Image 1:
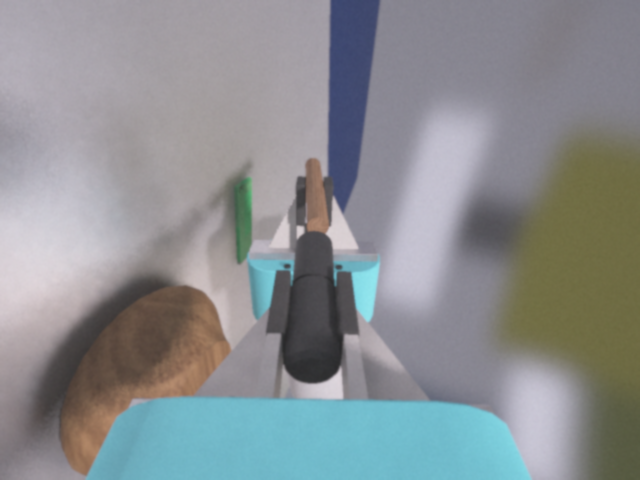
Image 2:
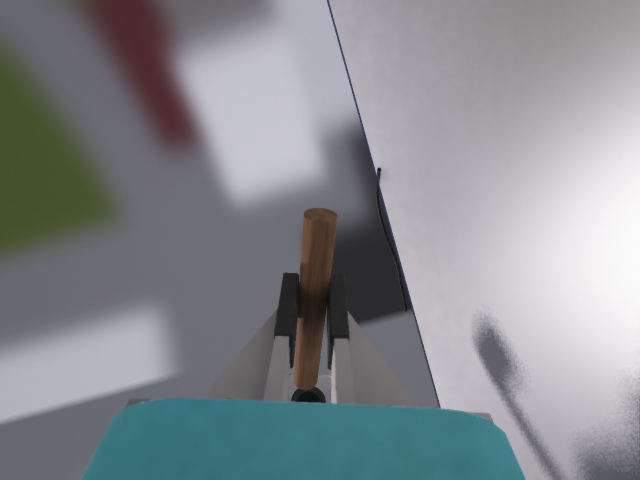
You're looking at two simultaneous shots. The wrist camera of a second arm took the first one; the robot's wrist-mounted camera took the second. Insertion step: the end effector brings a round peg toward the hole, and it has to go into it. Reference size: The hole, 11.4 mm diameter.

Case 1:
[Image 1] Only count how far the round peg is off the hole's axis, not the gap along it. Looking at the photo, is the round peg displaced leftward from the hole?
No
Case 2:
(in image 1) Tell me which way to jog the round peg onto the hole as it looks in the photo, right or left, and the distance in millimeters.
Left, 2 millimeters
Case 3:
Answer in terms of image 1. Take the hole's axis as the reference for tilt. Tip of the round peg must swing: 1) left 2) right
1
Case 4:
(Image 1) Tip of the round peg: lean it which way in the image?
Left
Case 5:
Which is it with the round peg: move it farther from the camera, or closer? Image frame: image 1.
Move it closer to the camera, 1 mm.
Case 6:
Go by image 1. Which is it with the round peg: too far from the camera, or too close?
Too far from the camera, 1 mm.
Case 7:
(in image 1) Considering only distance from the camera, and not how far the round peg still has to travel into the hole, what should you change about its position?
Move it closer to the camera
